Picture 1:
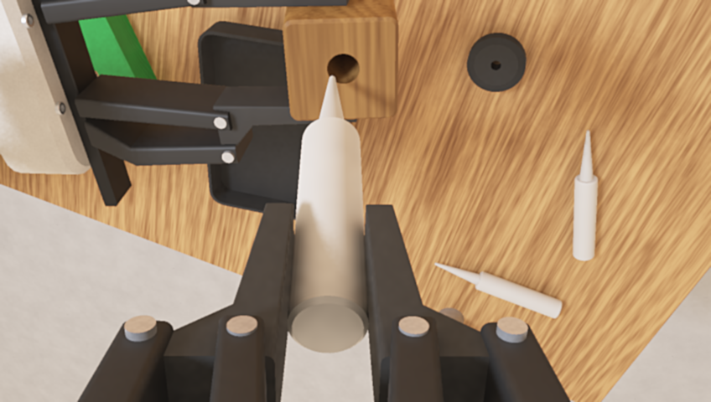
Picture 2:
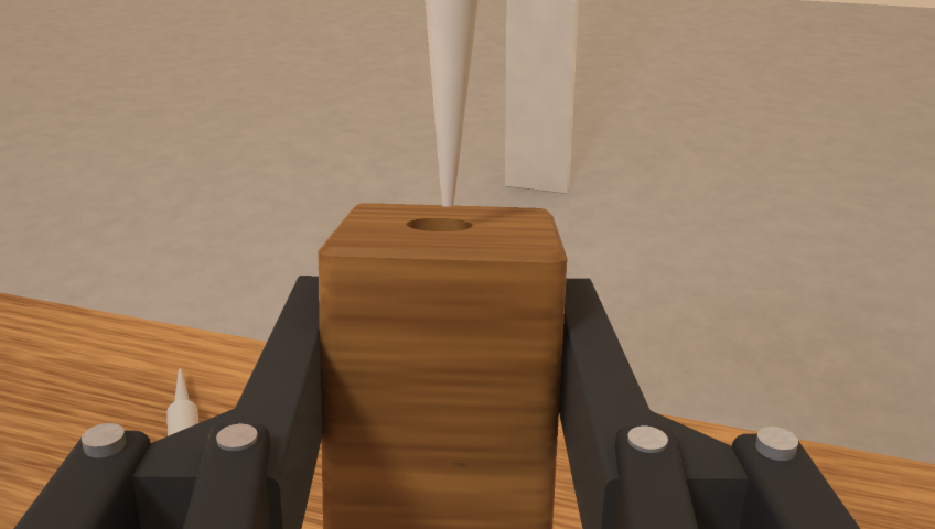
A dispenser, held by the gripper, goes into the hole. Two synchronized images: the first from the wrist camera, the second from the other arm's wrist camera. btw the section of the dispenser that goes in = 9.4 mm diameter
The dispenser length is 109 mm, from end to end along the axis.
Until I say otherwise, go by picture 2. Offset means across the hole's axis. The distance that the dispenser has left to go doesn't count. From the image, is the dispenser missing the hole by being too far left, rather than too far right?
No
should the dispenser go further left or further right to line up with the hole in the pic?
further left
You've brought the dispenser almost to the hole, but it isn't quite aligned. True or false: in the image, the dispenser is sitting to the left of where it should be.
False
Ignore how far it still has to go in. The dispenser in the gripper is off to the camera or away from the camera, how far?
To the camera, 3.7 mm.
